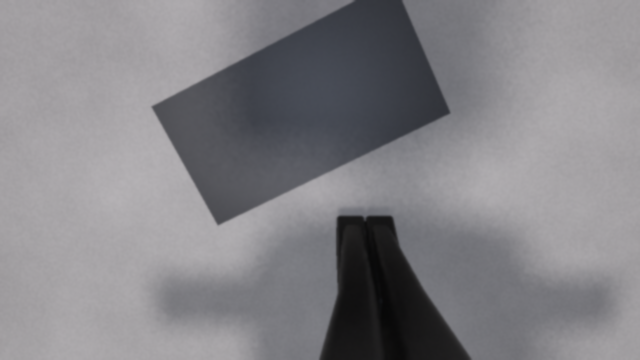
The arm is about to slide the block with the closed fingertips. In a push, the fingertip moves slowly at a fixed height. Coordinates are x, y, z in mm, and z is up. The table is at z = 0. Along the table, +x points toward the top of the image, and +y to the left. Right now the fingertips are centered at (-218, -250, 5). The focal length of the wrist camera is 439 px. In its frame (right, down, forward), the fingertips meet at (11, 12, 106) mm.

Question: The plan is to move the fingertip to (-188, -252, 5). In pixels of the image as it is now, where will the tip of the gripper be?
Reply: (375, 104)

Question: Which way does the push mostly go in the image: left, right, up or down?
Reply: up

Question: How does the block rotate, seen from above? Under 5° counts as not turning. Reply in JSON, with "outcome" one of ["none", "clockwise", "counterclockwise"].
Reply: {"outcome": "counterclockwise"}

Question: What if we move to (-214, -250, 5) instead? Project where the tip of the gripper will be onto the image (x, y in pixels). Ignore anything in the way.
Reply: (364, 213)

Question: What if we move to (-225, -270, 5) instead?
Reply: (448, 259)

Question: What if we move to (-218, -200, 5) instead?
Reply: (161, 230)
